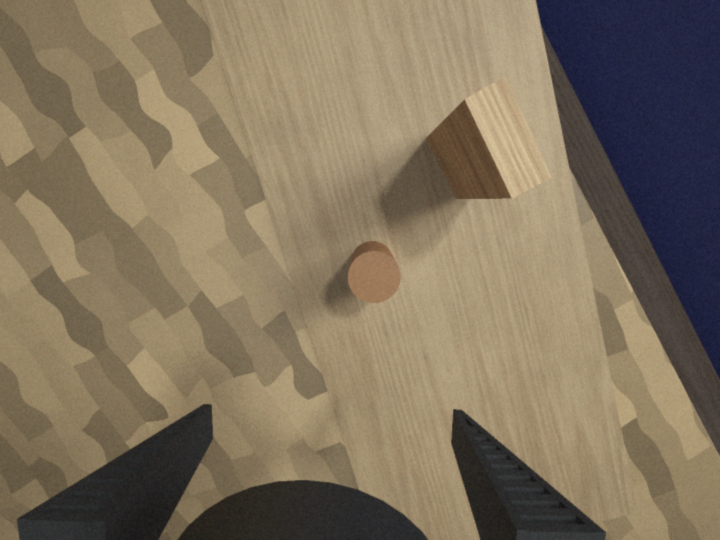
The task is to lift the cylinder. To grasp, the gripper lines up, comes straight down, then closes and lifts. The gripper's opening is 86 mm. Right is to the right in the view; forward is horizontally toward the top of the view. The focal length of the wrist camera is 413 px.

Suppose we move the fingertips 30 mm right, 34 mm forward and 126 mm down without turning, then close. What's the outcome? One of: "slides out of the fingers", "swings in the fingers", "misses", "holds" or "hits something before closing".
holds
